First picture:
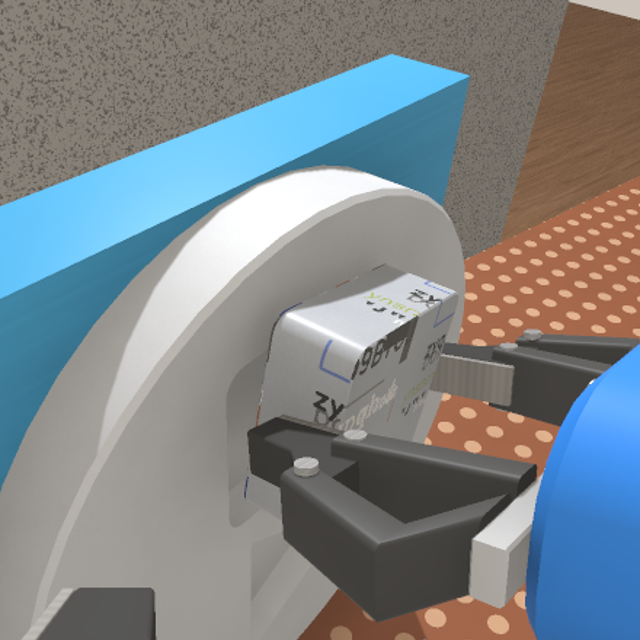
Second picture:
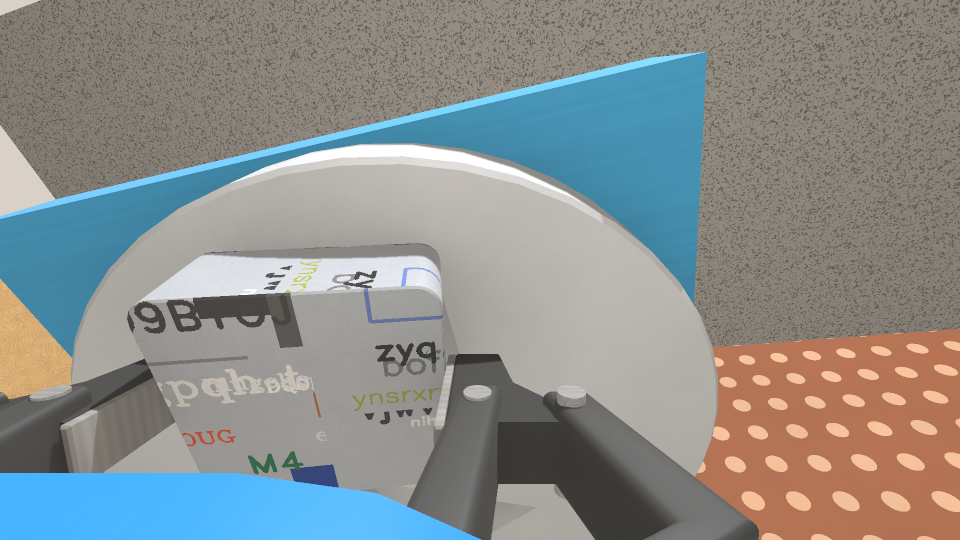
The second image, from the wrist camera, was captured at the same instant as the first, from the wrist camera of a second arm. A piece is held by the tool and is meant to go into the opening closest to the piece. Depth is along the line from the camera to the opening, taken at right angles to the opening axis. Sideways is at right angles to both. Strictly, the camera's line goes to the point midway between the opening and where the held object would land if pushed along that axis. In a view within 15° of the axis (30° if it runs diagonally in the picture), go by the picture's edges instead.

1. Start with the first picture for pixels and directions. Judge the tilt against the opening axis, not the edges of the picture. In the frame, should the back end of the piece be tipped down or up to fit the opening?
down
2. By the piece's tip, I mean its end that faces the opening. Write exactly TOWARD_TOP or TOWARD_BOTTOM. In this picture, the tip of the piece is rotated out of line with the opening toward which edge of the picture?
TOWARD_BOTTOM
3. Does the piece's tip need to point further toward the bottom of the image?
No
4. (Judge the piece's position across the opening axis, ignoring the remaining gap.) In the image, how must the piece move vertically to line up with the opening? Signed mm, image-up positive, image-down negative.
-9.0 mm
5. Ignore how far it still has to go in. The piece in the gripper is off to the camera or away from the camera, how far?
To the camera, 8.9 mm.
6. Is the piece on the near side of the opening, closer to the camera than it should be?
Yes
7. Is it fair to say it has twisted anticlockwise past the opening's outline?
No
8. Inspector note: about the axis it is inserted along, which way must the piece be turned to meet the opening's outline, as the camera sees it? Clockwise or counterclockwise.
counterclockwise
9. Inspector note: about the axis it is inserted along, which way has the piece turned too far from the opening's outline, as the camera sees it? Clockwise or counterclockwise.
clockwise
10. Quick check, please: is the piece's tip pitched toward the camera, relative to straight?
Yes
